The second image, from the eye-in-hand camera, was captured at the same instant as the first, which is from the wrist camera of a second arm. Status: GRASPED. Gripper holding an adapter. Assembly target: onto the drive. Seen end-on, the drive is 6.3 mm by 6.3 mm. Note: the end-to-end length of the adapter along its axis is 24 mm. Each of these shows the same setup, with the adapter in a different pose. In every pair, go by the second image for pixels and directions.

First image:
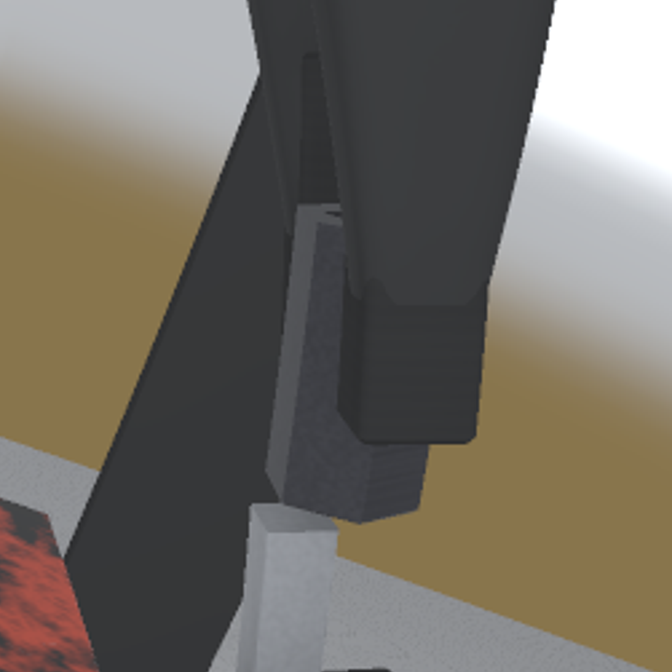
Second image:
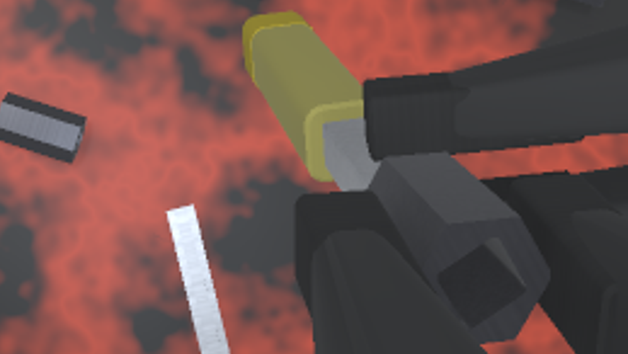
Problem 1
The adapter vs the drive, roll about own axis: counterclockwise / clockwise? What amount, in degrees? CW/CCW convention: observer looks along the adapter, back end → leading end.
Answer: 26.6° counterclockwise
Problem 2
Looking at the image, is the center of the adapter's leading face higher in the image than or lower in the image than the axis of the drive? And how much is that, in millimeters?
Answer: 4.0 mm higher
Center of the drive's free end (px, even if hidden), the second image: (413, 235)
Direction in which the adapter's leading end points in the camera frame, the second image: [0.02, -0.14, 0.99]

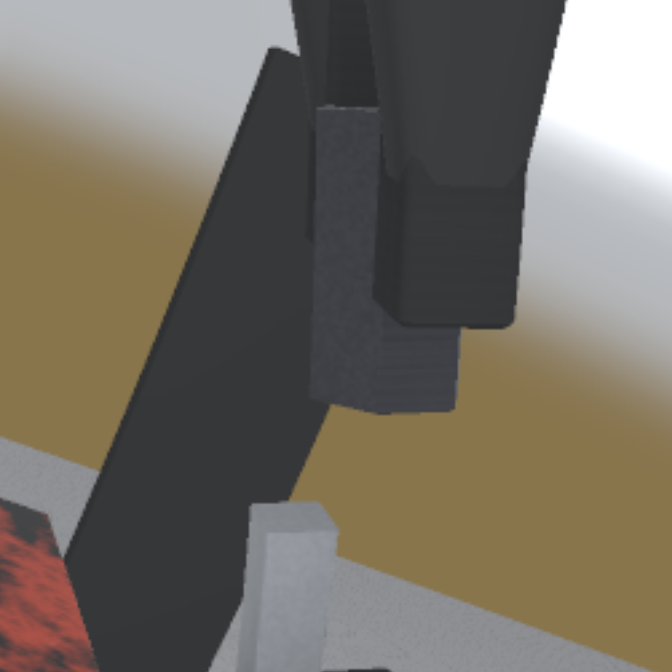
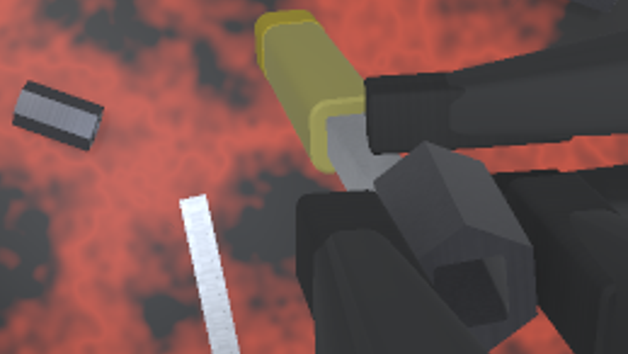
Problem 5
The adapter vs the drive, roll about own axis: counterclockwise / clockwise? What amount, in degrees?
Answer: 5.6° counterclockwise
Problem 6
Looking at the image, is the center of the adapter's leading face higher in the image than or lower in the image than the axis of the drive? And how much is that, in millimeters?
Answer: 7.1 mm higher
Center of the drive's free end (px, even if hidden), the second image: (406, 225)
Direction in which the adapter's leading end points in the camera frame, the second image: [0.13, -0.22, 0.97]

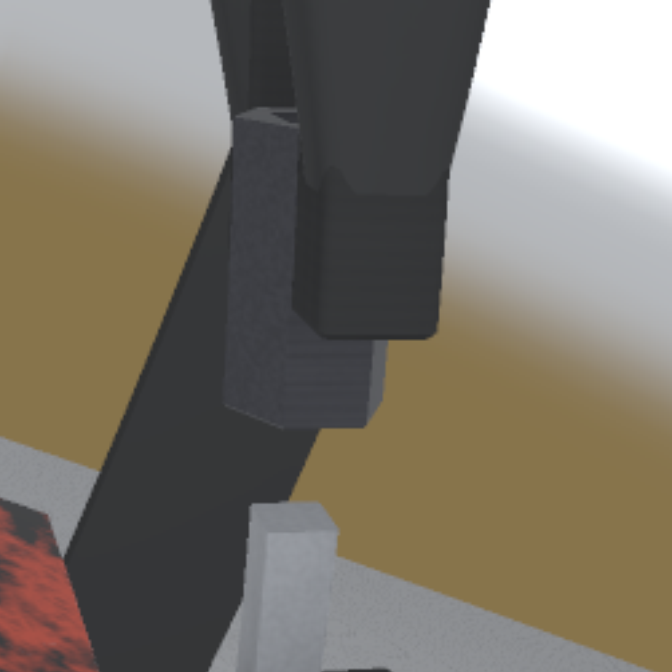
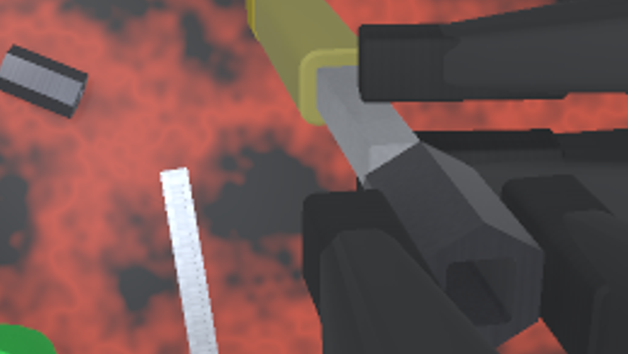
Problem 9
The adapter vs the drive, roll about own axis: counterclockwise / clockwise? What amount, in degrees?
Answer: 0.0°
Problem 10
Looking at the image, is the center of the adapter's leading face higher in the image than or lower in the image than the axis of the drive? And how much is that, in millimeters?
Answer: 0.0 mm
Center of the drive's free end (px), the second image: (396, 170)
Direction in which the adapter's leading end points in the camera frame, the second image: [0.03, -0.21, 0.98]

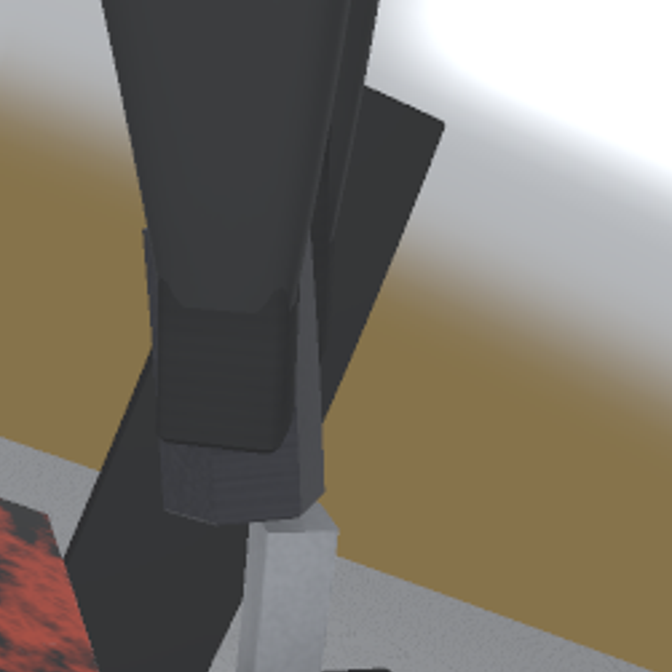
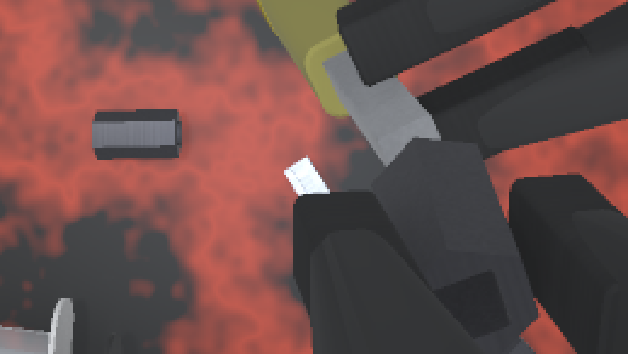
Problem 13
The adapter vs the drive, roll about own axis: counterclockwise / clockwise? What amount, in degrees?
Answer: 2.9° clockwise
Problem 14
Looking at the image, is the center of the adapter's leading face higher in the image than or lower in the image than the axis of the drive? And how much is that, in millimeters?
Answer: 3.9 mm lower
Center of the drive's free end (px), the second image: (414, 151)
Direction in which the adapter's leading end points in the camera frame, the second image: [0.14, -0.34, 0.93]

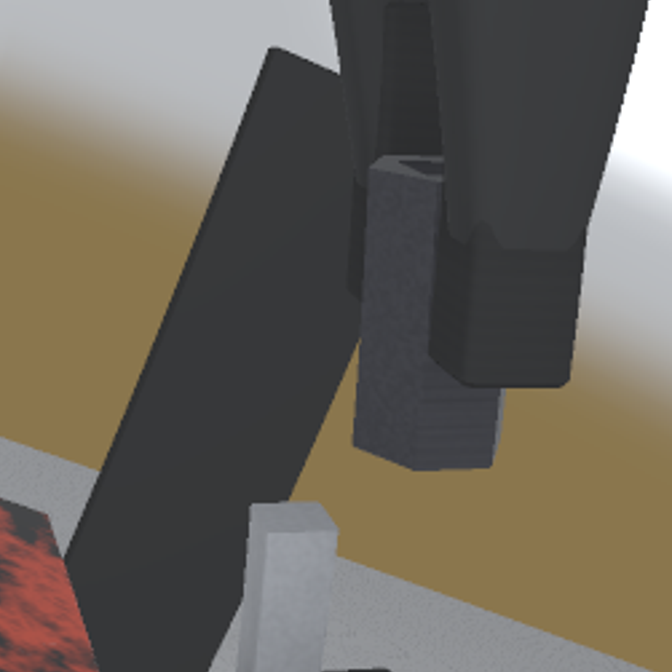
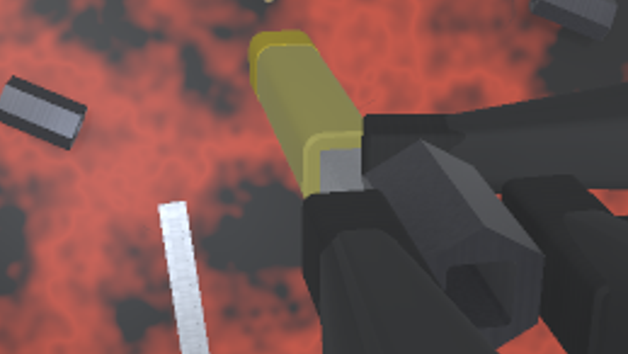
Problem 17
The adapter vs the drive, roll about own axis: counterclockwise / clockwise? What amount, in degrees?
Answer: 0.5° counterclockwise
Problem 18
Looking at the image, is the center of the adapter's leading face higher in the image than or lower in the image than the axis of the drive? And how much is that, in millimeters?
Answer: 11.5 mm higher
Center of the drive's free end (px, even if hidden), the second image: (398, 272)
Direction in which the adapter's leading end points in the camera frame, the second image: [0.03, -0.23, 0.97]

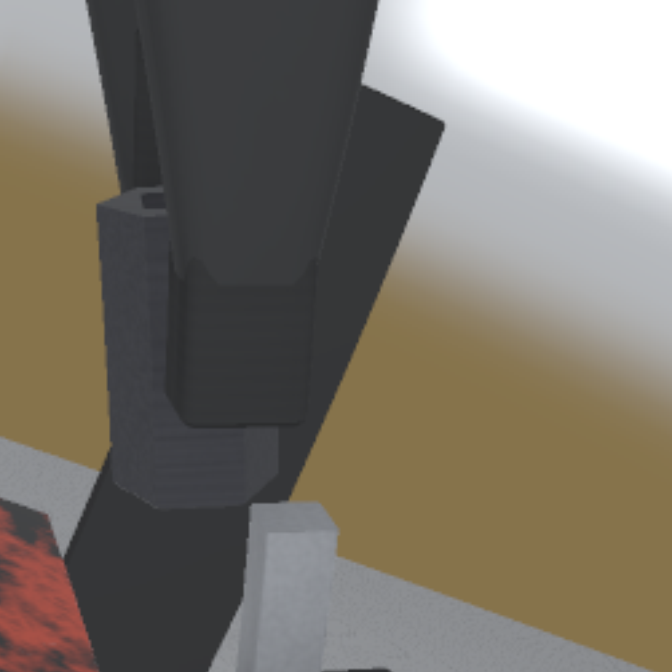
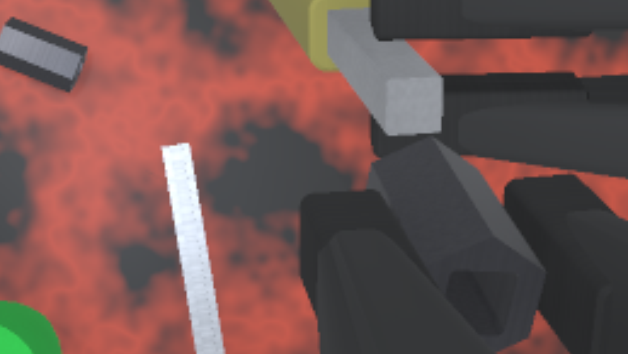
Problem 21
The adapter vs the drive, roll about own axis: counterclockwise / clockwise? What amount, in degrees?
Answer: 7.6° clockwise
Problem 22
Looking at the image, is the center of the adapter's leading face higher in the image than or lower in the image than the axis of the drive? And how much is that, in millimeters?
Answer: 8.9 mm lower
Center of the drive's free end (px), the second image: (414, 106)
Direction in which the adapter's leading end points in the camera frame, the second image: [0.04, -0.29, 0.96]
